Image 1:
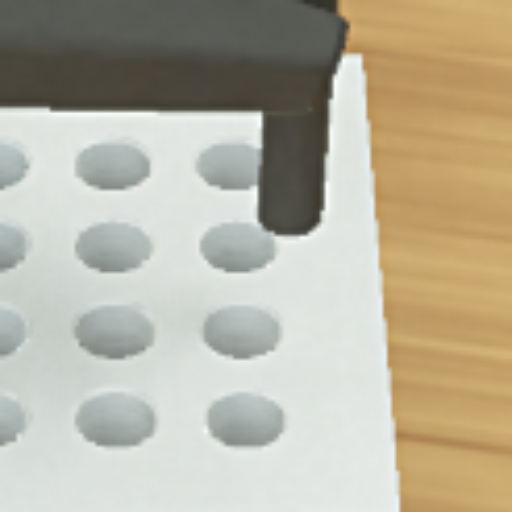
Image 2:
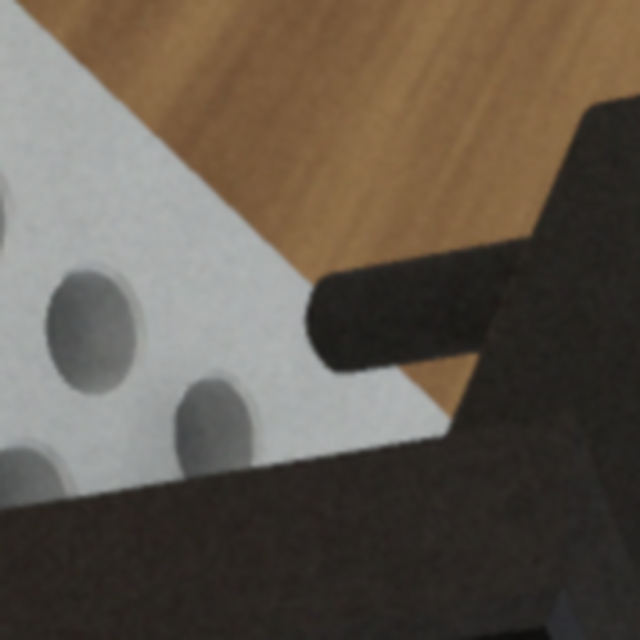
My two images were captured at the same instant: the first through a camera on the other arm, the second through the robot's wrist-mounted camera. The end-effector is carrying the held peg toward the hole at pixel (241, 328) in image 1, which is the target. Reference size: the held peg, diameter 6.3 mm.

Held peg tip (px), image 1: [289, 222]
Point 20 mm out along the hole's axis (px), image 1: [249, 166]
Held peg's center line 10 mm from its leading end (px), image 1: [294, 138]
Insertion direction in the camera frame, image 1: [-0.01, 0.60, 0.80]
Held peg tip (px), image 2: [327, 325]
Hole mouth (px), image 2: [220, 436]
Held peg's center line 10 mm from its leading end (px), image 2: [459, 302]
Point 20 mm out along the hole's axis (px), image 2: [476, 397]
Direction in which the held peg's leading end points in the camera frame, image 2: [-0.87, 0.19, 0.46]
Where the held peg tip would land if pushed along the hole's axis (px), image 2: [203, 347]
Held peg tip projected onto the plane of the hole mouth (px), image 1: [284, 301]

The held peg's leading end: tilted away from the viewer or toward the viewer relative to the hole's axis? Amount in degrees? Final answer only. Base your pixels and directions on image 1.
0.0°

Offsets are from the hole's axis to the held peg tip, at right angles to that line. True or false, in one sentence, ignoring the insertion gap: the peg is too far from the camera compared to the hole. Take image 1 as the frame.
True, it is too far from the camera.

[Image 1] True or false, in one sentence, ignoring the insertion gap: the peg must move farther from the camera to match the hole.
False, it must not move farther from the camera.

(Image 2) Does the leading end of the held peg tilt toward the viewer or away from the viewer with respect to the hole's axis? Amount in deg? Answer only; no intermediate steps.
0.0°
